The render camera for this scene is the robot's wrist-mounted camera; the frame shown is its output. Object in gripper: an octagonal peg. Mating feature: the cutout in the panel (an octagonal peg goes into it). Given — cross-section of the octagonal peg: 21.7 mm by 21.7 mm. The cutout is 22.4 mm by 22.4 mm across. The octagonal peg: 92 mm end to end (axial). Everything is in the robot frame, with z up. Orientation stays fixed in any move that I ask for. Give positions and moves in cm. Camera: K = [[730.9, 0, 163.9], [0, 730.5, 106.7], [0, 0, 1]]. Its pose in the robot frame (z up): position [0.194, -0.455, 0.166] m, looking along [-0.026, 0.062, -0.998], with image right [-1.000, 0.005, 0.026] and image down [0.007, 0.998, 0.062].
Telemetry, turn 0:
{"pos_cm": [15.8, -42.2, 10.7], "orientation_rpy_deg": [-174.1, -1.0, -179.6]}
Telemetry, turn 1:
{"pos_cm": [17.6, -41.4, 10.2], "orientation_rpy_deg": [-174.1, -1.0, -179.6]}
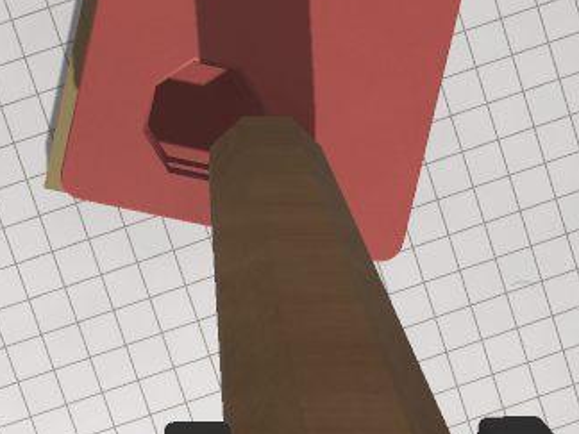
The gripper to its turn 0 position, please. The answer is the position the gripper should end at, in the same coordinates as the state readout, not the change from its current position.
[15.8, -42.2, 10.7]
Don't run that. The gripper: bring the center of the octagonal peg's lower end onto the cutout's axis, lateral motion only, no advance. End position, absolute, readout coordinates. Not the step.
[18.7, -42.3, 10.2]
